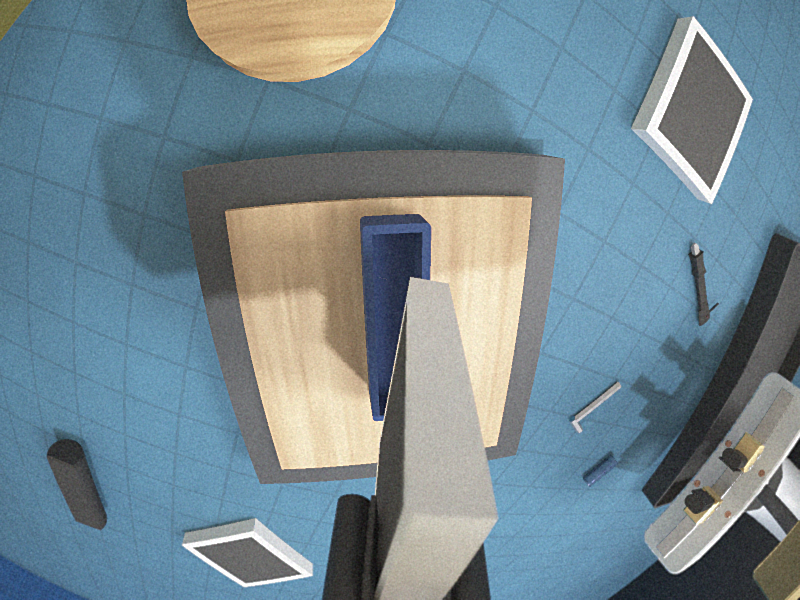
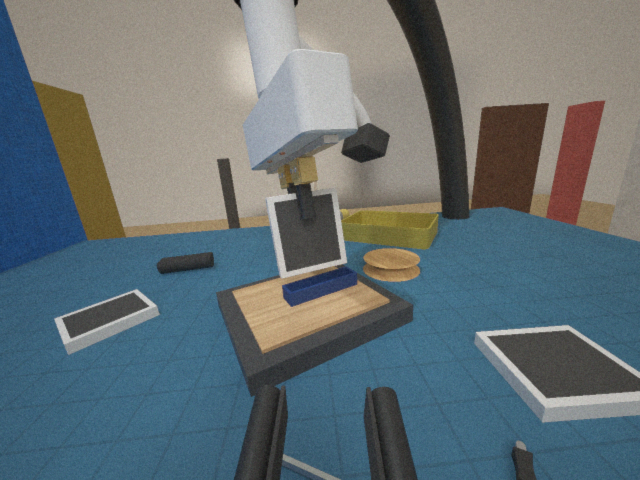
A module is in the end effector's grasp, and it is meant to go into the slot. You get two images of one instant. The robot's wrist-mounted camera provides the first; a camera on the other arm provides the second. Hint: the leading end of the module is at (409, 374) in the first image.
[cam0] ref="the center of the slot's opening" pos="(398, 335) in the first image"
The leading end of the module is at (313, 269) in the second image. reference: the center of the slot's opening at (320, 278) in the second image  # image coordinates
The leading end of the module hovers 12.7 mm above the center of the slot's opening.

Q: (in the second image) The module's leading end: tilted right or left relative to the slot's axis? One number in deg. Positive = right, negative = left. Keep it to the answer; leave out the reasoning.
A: 5

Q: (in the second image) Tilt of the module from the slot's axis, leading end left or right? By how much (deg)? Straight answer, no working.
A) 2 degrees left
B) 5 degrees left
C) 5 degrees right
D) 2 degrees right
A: C

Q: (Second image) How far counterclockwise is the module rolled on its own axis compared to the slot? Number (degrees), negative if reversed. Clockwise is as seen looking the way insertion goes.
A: -10

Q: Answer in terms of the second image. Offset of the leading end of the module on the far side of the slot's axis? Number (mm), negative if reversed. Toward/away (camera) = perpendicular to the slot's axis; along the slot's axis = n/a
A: -5

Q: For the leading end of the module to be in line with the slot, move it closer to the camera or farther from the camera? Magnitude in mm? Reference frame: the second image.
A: Farther, 5 mm

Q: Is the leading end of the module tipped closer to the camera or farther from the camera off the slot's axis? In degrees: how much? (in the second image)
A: Closer, 9 degrees

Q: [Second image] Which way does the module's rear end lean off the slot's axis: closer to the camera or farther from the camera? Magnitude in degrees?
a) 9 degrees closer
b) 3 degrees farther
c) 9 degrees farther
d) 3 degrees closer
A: c

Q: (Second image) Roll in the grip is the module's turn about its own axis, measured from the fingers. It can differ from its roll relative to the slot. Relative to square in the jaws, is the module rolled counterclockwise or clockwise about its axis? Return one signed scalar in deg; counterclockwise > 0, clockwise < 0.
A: -10
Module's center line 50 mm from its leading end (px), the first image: (408, 507)
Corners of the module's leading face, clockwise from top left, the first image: (410, 276), (448, 282), (408, 445), (379, 442)
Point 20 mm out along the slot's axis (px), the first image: (409, 369)
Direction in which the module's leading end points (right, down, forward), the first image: [0.02, -0.43, 0.90]
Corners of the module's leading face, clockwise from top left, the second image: (279, 276), (342, 260), (347, 262), (281, 278)
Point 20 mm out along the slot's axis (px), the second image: (319, 260)
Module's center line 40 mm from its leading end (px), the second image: (307, 228)
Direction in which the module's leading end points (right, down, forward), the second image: [0.16, 0.98, 0.16]
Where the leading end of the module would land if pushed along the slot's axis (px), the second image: (314, 281)
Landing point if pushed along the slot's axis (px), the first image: (402, 353)
